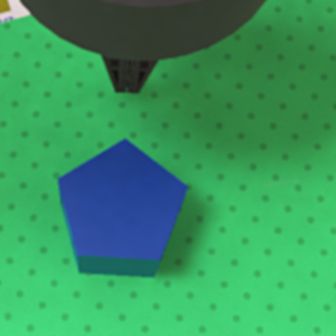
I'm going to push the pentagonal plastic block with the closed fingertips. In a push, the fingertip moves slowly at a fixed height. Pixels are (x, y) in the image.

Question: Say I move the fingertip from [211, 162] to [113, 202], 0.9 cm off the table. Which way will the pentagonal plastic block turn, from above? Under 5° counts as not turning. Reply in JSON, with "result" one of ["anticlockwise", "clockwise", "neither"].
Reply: {"result": "anticlockwise"}
